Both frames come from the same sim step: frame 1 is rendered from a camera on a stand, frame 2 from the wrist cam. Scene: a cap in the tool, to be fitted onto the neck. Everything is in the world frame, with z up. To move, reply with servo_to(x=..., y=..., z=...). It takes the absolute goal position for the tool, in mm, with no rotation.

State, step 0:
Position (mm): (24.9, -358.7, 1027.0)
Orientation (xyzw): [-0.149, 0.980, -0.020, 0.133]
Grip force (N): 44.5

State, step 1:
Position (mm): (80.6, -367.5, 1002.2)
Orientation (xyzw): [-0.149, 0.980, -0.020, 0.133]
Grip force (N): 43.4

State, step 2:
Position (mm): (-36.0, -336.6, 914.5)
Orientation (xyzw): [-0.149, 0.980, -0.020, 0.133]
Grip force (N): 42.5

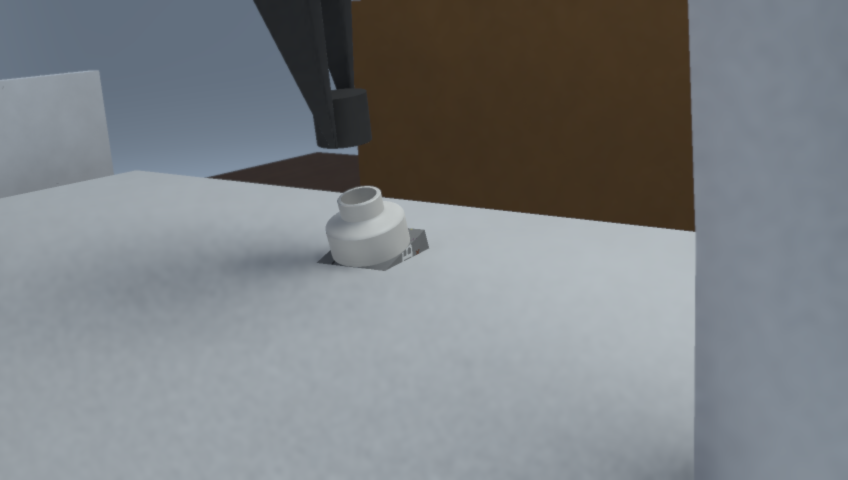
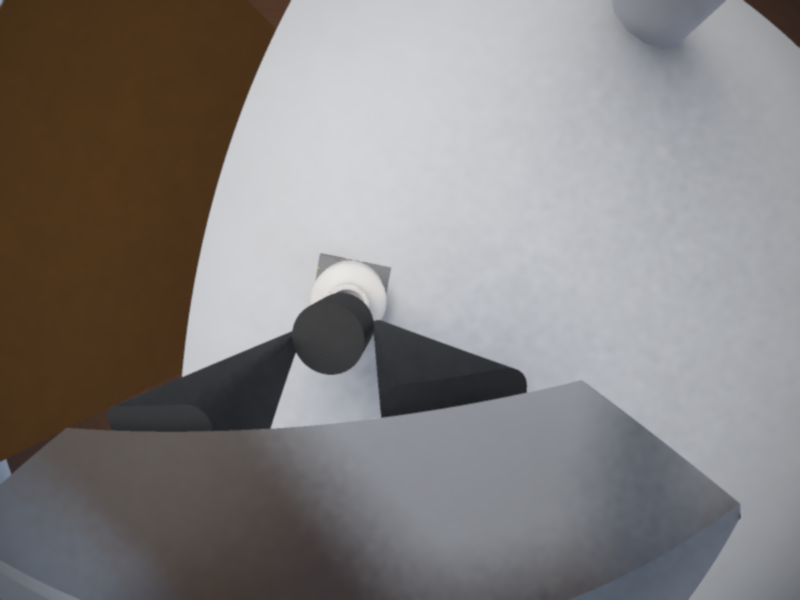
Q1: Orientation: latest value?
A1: [-0.149, 0.980, -0.020, 0.133]
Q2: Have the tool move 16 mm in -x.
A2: servo_to(x=-52.0, y=-336.6, z=914.5)
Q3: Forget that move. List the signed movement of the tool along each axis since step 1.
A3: (-116.6, 30.9, -87.7)
